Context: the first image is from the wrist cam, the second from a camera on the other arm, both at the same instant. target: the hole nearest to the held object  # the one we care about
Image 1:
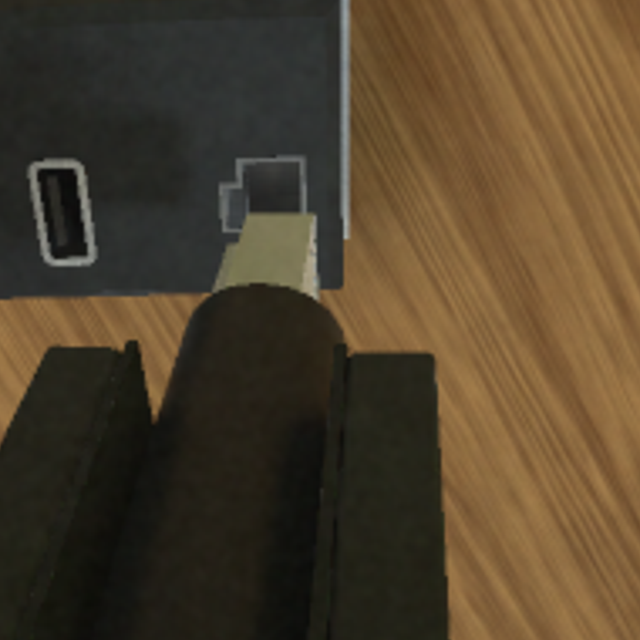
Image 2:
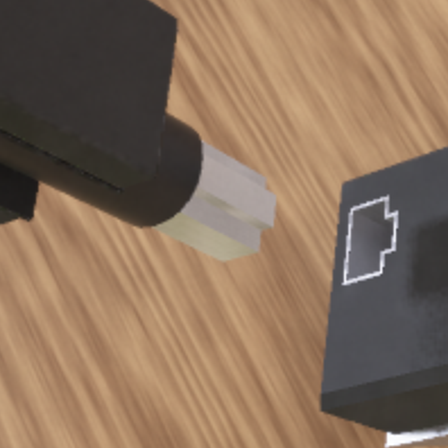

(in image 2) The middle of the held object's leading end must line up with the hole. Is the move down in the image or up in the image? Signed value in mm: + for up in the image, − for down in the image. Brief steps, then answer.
Tip at (245, 220), hole at (366, 240)
Gap along the axis ≈ 21.5 mm
Pushed straight in, it lands at (356, 270)
Its miss has a component of 31.1 px down in the image
Scale that way ≈ 6.45 px/mm
Offset = 31.1 / 6.45 = 4.8 mm
Answer: +4.8

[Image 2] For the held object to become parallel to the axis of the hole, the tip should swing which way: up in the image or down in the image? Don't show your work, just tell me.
Up

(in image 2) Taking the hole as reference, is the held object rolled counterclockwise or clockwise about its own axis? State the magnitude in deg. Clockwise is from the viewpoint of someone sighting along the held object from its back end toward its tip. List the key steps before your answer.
Across its tip, its midline runs from (241, 257) to (249, 183)
Matched to the hole, that would run from (241, 257) to (250, 183)
So it's rolled about 1° counterclockwise
Answer: Counterclockwise, 1°

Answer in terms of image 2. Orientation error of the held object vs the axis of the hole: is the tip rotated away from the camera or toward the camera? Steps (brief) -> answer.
Tip at (245, 220)
10 mm back along its center line: (192, 192)
If it were straight, that would be at (187, 193)
The difference has a component of 4.1 px toward the camera
At about 4.13 px/mm, that's 4.1 / 4.13 = 1.0 mm
Its back end leans asin(1.0 / 10) = 6° that way, so its tip points away from the camera
Answer: Away
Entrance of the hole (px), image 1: (272, 207)
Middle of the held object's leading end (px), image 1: (284, 264)
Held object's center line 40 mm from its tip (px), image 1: (226, 568)
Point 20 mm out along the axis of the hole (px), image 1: (271, 296)
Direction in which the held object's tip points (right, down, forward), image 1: [-0.03, -0.45, 0.89]
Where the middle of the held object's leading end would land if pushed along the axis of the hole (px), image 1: (283, 171)
